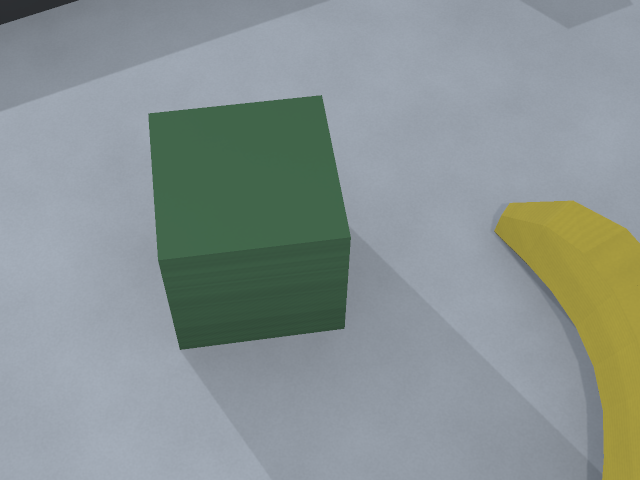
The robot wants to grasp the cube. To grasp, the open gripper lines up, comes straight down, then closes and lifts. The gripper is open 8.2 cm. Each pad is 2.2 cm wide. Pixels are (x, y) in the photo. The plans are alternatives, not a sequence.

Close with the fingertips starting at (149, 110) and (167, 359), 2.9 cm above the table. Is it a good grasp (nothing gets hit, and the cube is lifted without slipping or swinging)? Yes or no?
Yes

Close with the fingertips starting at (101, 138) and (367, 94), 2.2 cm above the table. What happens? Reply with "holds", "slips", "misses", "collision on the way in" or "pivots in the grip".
misses

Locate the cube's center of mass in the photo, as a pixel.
(249, 224)
